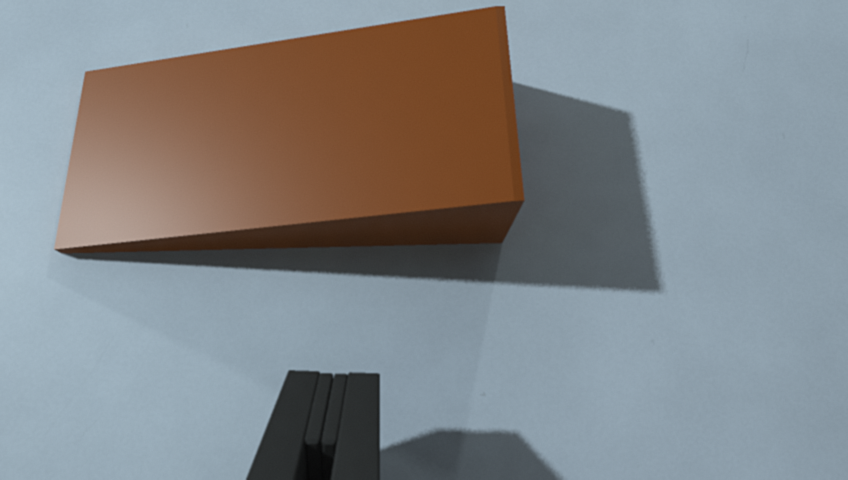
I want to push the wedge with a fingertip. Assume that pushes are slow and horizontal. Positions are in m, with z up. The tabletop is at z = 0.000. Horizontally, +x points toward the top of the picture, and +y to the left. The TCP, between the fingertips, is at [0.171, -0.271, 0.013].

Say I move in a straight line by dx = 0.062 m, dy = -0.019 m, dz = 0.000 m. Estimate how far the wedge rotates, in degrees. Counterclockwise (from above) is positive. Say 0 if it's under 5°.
29
